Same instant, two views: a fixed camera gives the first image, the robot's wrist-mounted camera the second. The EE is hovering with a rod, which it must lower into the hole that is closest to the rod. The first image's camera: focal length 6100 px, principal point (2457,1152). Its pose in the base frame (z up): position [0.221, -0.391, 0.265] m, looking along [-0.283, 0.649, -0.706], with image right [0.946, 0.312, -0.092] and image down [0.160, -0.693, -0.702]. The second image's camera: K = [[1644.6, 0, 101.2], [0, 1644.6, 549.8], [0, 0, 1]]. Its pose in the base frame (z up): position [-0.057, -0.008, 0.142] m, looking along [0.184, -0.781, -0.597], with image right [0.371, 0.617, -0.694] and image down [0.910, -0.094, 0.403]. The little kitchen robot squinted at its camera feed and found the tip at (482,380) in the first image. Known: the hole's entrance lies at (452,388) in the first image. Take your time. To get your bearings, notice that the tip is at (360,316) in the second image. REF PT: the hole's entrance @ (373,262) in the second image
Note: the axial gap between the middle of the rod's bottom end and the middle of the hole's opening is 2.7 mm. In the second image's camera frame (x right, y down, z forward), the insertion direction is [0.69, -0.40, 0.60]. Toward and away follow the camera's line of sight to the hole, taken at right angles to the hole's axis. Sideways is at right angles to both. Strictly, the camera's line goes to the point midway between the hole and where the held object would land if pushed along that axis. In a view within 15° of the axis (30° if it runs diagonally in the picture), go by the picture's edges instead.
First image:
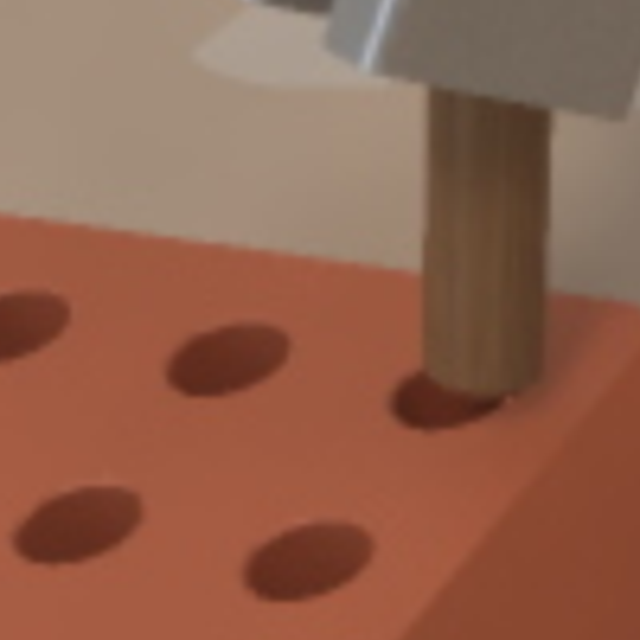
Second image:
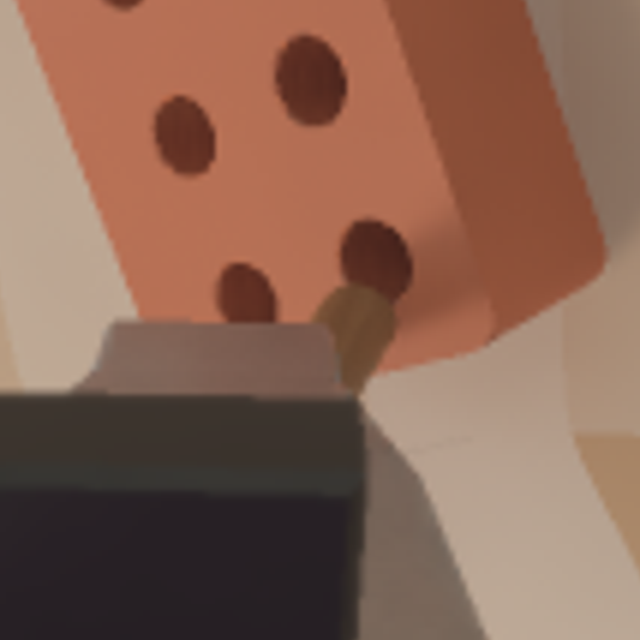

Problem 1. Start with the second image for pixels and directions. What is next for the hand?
Tilt the rod's tail end 14° toward the top of the picture and 15° away from the viewer, pivoting on its tip. Move the rod 4.2 mm toward the top of the picture and 2.3 mm toward the viewer. Then slide it straight in.
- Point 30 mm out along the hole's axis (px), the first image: (308,35)
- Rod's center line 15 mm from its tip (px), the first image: (487,185)
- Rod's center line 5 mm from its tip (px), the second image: (346,338)
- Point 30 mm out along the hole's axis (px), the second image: (174,362)
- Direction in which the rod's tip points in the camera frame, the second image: [0.40, -0.54, 0.74]
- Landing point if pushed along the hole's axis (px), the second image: (376,308)
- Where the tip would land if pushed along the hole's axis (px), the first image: (495,411)
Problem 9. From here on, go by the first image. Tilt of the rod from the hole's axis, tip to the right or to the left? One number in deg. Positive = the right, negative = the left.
-20
